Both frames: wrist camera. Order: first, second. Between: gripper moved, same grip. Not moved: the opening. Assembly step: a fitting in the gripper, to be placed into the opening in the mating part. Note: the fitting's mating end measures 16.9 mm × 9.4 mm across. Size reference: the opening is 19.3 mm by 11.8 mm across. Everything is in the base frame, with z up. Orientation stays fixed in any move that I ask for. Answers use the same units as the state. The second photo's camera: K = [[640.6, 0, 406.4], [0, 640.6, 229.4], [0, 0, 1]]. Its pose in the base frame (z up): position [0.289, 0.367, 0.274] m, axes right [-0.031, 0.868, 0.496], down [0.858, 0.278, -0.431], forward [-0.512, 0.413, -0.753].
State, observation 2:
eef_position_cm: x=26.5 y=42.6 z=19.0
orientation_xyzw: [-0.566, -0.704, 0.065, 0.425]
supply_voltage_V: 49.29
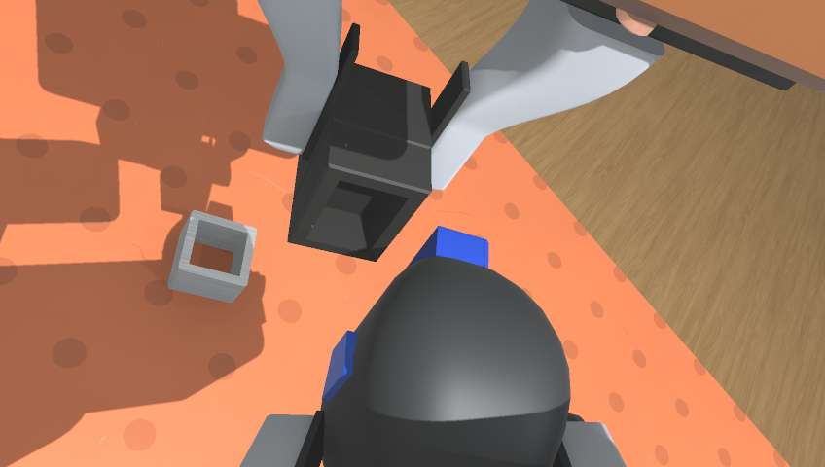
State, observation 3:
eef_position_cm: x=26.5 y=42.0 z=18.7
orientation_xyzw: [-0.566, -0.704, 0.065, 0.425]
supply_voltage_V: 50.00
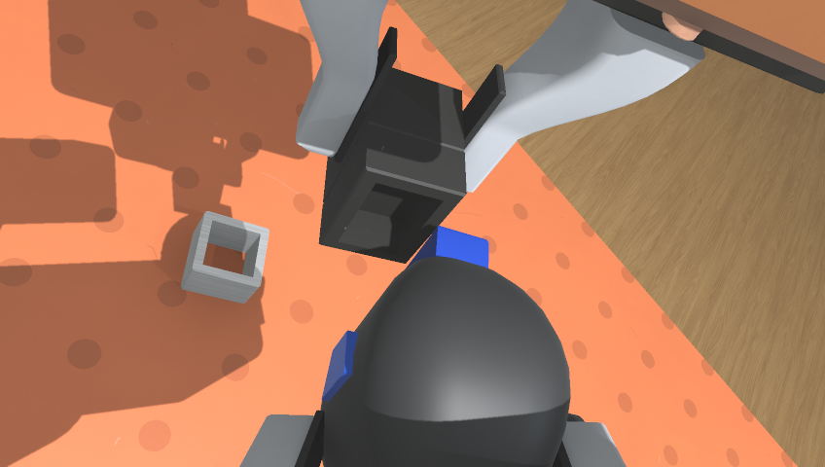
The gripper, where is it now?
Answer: x=26.5 y=42.0 z=18.7
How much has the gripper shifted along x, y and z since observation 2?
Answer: x=0.0 y=-0.6 z=-0.3
